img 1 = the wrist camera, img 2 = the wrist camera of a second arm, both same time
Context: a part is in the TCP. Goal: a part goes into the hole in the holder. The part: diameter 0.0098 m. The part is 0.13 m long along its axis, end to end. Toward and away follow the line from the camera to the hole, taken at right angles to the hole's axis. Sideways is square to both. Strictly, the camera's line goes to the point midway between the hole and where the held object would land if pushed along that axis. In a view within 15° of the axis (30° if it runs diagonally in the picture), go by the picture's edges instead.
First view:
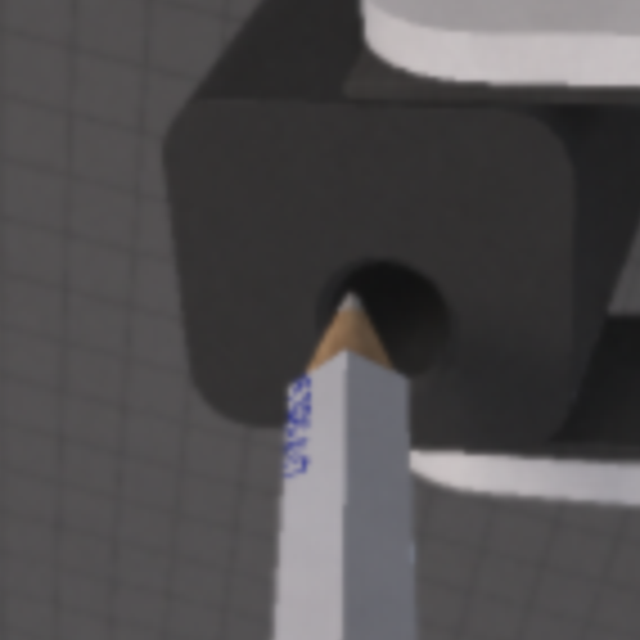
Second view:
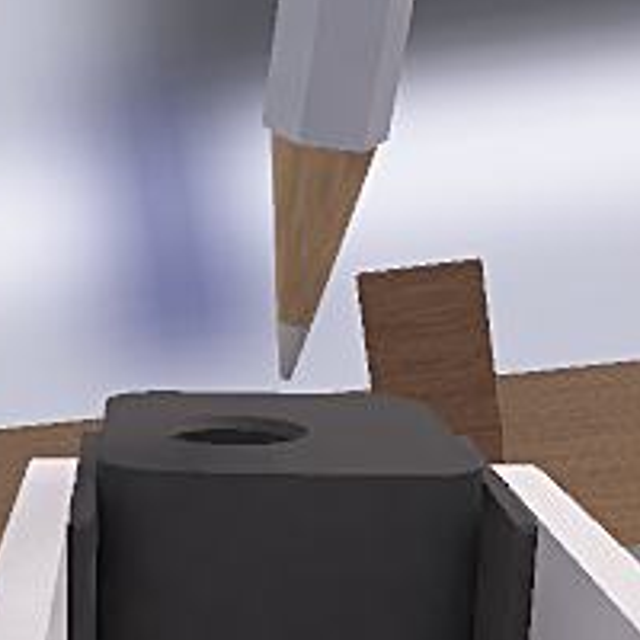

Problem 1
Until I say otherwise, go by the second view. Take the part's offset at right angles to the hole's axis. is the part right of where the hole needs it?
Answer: yes

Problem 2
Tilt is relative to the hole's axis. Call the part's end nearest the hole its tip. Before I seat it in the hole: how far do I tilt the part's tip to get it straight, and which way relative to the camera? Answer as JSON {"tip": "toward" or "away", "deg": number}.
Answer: {"tip": "toward", "deg": 15}

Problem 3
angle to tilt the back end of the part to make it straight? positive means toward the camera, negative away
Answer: -15°

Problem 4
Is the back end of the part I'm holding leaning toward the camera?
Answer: Yes.

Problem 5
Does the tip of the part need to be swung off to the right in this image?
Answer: Yes.

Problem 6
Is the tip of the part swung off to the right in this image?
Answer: No.

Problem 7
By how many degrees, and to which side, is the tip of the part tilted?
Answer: 6° to the left

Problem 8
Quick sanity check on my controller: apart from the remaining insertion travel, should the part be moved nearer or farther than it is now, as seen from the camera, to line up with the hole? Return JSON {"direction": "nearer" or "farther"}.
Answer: {"direction": "nearer"}
